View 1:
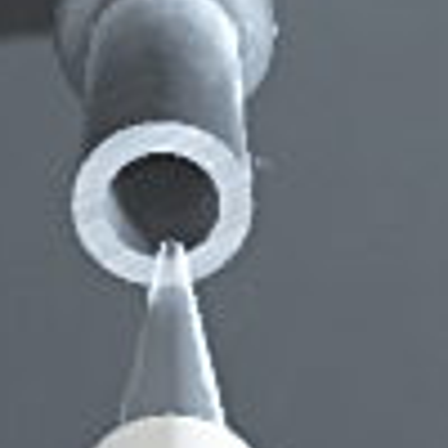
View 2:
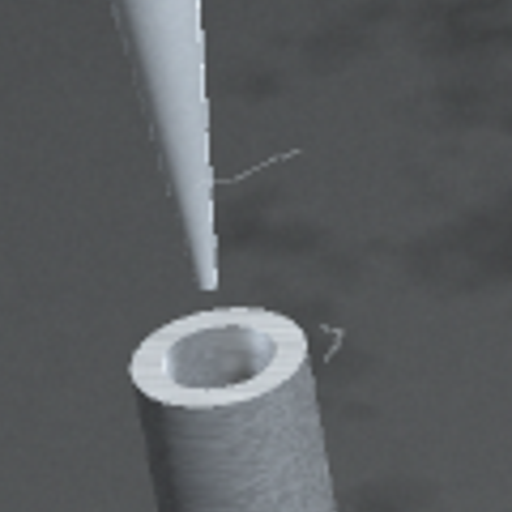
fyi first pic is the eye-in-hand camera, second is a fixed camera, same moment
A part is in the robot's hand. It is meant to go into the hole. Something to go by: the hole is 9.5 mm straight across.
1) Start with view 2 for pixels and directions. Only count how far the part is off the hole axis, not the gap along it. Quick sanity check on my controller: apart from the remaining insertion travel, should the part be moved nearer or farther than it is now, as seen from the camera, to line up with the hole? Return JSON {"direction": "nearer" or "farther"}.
{"direction": "farther"}
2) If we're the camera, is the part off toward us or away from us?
toward us
